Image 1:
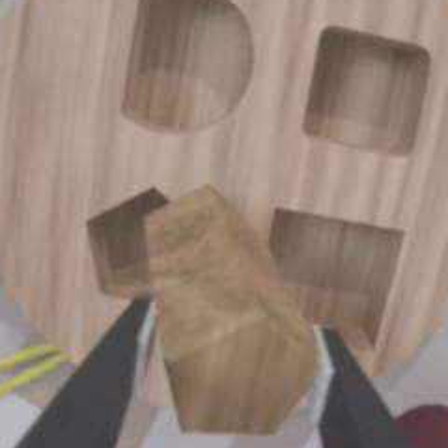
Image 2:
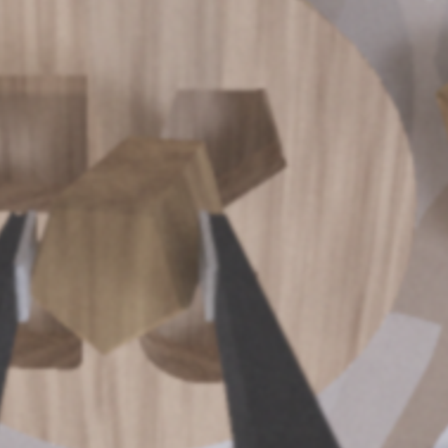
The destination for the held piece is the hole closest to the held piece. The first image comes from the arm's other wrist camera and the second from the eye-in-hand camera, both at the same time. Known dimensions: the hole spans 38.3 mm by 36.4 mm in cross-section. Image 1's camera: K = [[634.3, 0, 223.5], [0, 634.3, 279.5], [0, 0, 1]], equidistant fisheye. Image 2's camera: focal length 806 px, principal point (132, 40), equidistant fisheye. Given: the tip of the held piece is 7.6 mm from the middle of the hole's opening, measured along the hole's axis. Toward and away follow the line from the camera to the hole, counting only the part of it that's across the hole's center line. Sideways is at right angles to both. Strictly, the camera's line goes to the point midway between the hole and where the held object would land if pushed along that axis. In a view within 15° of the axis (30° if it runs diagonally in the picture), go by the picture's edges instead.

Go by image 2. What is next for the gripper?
Tilt the held piece's tail end 10° to the right and 12° further from the camera, pivoting on its tip. Shift the held piece 16.6 mm to the right and 5.9 mm nearer to the camera. Then slide it straight in.
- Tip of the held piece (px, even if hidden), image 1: (198, 237)
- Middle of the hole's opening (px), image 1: (144, 251)
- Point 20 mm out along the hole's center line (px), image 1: (134, 271)
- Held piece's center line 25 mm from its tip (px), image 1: (211, 281)
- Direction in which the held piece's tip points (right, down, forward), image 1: [-0.16, -0.49, 0.86]
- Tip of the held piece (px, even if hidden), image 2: (164, 188)
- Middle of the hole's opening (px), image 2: (220, 146)
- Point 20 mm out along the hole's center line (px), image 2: (228, 176)
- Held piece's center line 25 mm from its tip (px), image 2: (146, 215)
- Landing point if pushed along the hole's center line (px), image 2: (163, 177)
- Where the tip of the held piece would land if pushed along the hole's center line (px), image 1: (199, 231)
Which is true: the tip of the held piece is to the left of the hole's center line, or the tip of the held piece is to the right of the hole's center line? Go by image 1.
Right
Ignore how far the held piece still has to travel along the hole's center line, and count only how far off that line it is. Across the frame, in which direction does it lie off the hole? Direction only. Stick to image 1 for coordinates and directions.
right
